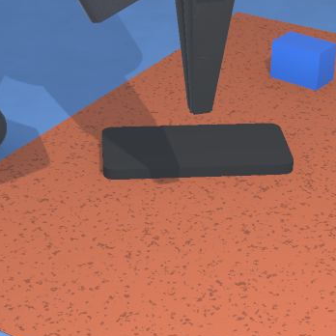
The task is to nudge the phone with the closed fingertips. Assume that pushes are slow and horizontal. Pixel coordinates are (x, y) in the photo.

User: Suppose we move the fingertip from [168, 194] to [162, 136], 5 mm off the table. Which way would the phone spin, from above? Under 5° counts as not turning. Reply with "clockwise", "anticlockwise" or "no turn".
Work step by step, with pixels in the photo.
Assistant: In the photo, it goes mostly up.
The center of mass is at [195, 150].
The push's line passes left of the center of mass.
Pushing up, left of the center of mass, turns it clockwise.
Answer: clockwise
